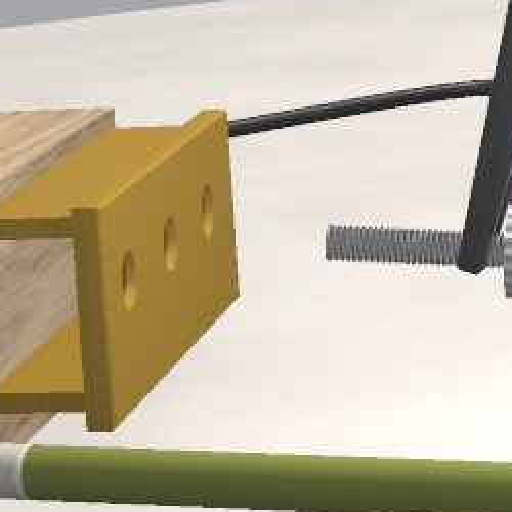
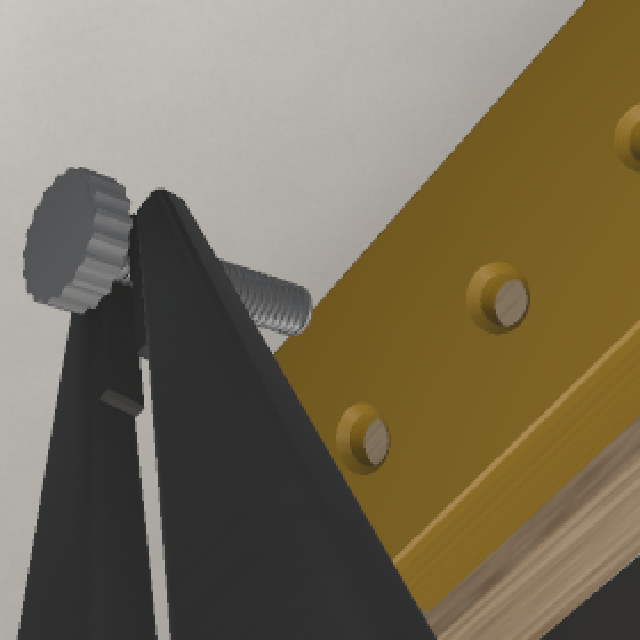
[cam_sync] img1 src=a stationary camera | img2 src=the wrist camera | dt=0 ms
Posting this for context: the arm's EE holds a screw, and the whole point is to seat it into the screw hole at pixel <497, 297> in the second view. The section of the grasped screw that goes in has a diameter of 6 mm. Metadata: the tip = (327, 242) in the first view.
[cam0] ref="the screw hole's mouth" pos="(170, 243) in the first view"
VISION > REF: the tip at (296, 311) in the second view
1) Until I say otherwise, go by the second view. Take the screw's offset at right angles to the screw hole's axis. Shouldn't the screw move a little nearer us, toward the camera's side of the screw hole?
Yes
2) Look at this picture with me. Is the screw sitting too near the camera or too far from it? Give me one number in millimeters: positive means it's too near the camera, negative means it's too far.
-9 mm
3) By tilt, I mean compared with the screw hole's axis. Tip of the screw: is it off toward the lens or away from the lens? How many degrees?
Toward the lens, 5°
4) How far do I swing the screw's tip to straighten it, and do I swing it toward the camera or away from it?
5°, away from the camera
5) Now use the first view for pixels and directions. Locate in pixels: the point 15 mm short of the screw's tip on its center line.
(421, 247)
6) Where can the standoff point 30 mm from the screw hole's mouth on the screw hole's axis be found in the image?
(359, 238)
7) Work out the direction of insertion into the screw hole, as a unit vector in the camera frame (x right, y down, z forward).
[-0.98, 0.05, 0.19]
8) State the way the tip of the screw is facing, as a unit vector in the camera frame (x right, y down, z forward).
[-0.99, -0.03, 0.15]
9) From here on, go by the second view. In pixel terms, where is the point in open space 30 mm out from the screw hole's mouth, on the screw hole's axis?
(331, 238)
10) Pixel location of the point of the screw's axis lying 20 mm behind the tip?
(159, 266)
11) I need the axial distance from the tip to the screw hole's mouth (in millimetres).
23
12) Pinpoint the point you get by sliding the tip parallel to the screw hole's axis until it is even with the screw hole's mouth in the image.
(417, 347)
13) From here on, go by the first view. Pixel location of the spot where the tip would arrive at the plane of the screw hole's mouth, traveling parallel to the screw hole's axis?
(190, 246)
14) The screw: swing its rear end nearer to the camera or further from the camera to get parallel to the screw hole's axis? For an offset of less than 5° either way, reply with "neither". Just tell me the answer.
neither
